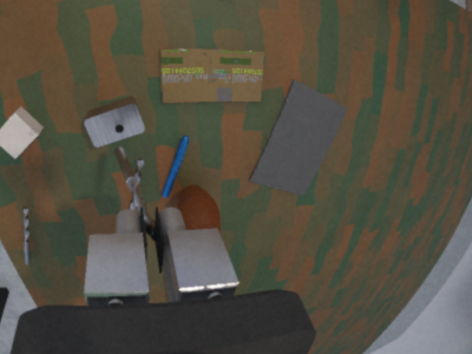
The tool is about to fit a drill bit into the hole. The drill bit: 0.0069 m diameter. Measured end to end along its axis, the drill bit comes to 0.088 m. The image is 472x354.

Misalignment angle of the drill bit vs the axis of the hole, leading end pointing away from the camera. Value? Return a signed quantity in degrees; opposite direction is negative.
-5

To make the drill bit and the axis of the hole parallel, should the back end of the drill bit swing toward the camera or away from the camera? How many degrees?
5 deg toward

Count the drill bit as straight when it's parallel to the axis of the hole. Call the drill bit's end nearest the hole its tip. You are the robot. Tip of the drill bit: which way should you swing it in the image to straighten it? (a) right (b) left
a

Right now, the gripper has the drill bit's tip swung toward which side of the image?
Left

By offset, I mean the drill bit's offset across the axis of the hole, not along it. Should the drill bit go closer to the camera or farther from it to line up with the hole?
Closer

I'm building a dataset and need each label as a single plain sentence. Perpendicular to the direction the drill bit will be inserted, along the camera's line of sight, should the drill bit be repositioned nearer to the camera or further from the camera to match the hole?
It should be repositioned nearer to the camera.
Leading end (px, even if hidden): (118, 150)
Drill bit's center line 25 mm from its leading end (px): (126, 169)
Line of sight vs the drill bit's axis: 32 deg
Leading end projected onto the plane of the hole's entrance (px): (118, 136)
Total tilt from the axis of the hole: 12 deg
